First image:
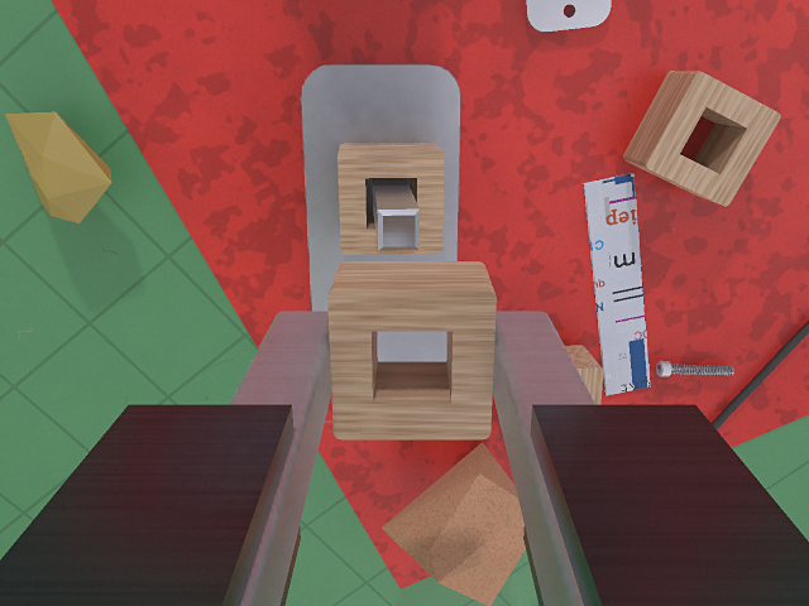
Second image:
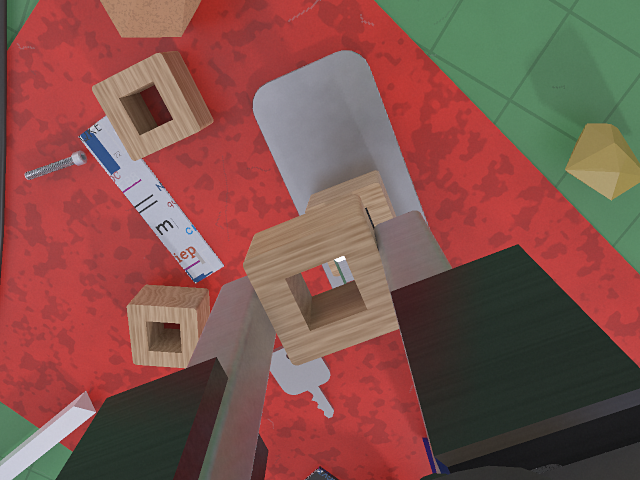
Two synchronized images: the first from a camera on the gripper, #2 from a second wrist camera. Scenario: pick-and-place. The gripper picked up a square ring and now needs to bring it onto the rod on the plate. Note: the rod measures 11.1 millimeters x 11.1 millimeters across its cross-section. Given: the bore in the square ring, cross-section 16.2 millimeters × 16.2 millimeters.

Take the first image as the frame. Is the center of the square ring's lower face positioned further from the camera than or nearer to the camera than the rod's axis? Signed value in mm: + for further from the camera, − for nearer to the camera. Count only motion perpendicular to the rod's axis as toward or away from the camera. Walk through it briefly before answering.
The first image: leading end at (412, 329), rod at (399, 231)
The second image: leading end at (326, 263), rod at (353, 268)
Let g be the gap along the axis, d the offset away from the first image's camera, and s the offset to the right in the first image
s ≈ -2.6 mm
In the first image it looks 22.8 mm out along the axis: 0.24 g + 0.97 d + 0.03 s = 22.8
In the second image it looks -0.9 mm out along the axis: 0.41 g - 0.72 d + 0.56 s = -0.9
Solving: g = 29.8 mm, d = 16.2 mm
So: 16.2
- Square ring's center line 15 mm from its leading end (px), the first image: (412, 355)
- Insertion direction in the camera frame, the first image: [-0.08, -0.33, 0.94]
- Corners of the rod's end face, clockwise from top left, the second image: (337, 262), (360, 254), (368, 274), (346, 282)
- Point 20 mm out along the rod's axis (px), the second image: (351, 294)
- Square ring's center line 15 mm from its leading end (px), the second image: (326, 284)
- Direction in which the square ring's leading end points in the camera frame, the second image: [0.00, -0.33, 0.94]
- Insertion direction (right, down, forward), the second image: [0.07, -0.36, 0.93]
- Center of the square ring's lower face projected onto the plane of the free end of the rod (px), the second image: (332, 228)
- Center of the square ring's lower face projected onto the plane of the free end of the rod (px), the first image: (403, 289)
